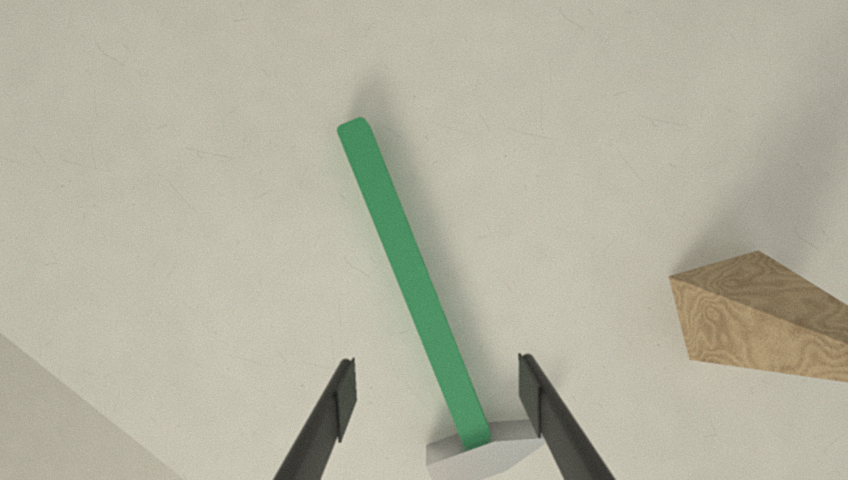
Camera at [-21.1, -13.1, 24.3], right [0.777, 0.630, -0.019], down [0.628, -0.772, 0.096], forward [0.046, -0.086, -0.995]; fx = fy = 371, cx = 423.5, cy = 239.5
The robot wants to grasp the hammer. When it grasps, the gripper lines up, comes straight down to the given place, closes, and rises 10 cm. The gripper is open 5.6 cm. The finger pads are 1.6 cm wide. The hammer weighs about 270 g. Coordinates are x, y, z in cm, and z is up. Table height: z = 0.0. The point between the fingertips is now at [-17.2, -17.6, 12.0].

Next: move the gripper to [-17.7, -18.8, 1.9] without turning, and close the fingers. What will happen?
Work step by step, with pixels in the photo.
Open fingertips: [369, 312] and [460, 309]
Their height above the table: 1.9 cm
Way in: clear.
Between the pads: nothing. They close 0.3 cm short of it.
Answer: The fingers miss it, and close on air.

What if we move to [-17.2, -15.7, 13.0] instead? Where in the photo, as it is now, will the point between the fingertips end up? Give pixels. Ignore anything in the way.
[475, 347]

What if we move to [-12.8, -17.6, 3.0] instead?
[492, 352]
